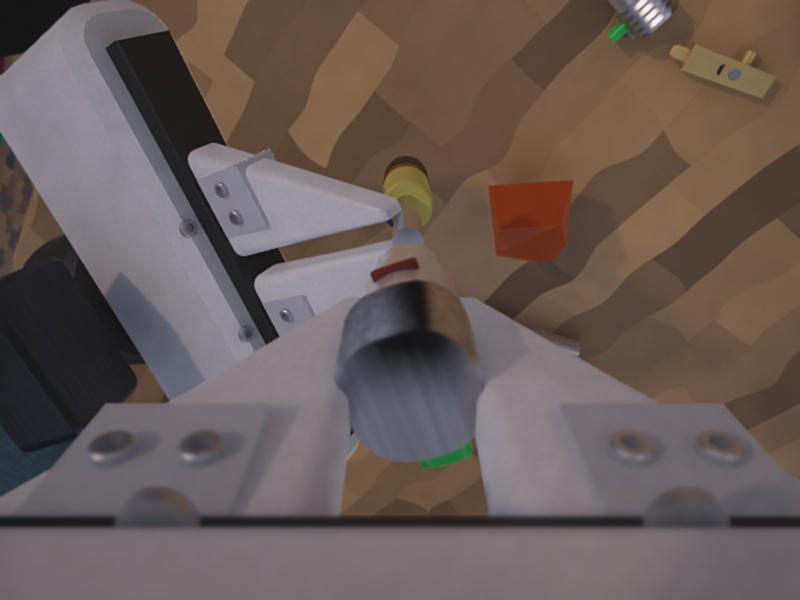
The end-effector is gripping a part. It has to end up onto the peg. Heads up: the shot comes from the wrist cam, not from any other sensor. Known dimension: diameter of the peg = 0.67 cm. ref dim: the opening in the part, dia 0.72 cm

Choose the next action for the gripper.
It's lined up and straight, so slide it straight on.
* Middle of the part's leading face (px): (409, 275)
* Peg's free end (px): (408, 242)
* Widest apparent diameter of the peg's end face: 31 px
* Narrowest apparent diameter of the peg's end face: 29 px
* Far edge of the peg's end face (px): (408, 257)
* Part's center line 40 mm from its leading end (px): (412, 396)
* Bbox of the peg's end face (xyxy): [392, 227, 423, 257]
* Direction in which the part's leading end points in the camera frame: [0.00, -0.38, 0.93]
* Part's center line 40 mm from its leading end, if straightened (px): (412, 396)
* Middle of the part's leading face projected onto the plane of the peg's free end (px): (408, 242)
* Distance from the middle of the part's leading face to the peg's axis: 0 mm
